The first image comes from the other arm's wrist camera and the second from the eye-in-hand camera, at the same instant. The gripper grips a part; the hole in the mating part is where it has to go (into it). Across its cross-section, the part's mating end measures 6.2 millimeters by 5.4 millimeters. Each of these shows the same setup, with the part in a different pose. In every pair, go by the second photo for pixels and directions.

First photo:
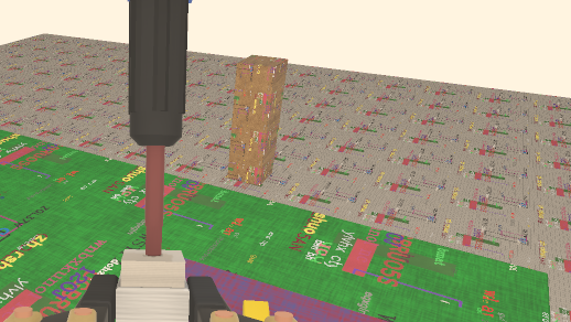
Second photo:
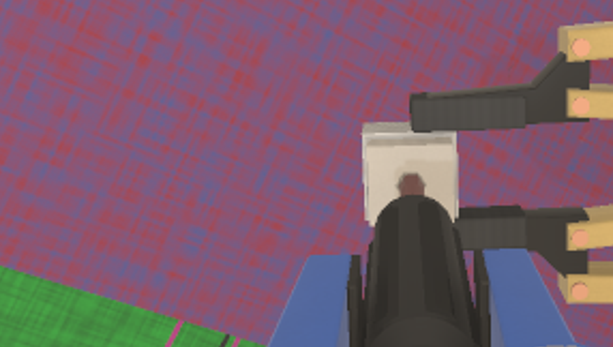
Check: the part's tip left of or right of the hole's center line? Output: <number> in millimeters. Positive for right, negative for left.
0.2
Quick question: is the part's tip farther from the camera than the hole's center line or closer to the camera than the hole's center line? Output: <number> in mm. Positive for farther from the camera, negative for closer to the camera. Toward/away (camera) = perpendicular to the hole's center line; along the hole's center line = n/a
-0.1
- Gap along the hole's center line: 0.2 mm

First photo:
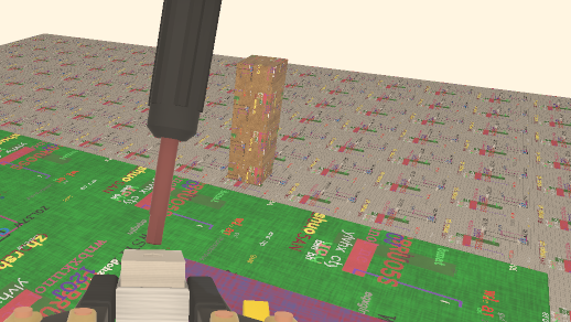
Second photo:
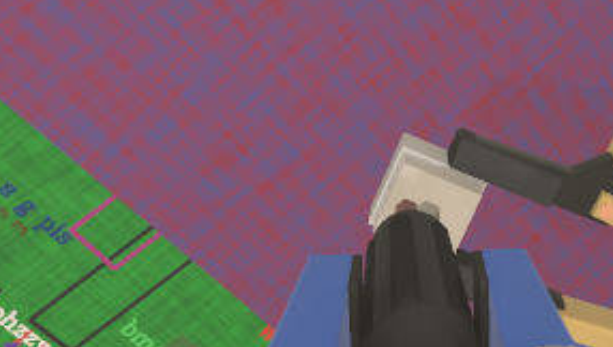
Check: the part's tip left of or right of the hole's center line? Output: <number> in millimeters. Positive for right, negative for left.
-5.3
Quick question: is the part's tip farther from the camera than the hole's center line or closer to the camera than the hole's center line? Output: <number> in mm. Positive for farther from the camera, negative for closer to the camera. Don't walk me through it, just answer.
-2.1
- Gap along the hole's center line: 3.1 mm
